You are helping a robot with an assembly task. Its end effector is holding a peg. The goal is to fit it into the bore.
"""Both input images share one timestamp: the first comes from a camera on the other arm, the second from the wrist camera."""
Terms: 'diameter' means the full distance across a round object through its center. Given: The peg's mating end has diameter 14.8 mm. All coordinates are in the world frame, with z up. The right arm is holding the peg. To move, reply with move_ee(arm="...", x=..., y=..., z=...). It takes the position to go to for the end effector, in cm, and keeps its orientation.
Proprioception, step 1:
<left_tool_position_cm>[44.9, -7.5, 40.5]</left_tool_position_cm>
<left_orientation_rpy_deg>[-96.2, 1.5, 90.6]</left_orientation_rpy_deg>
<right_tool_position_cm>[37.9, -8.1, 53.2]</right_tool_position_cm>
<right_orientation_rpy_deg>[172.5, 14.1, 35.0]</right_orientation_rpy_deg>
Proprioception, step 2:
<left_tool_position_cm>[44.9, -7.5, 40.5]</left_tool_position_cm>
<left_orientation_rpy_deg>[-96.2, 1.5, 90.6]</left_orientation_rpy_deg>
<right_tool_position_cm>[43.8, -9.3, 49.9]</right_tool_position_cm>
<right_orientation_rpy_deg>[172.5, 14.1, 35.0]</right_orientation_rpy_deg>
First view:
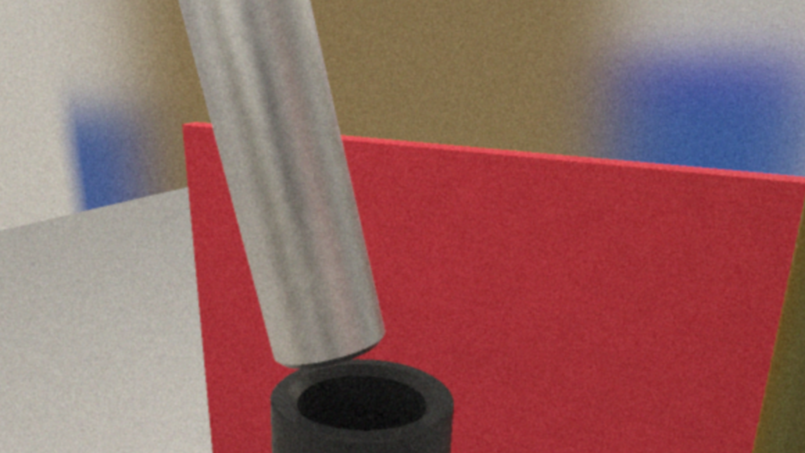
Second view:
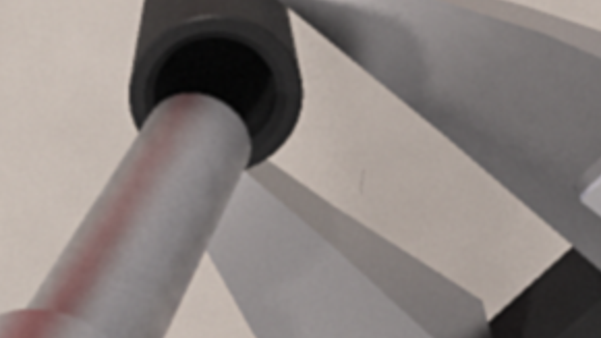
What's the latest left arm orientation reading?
[-96.2, 1.5, 90.6]

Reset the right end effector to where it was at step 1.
move_ee(arm="right", x=37.9, y=-8.1, z=53.2)

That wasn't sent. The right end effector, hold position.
move_ee(arm="right", x=43.8, y=-9.3, z=49.9)
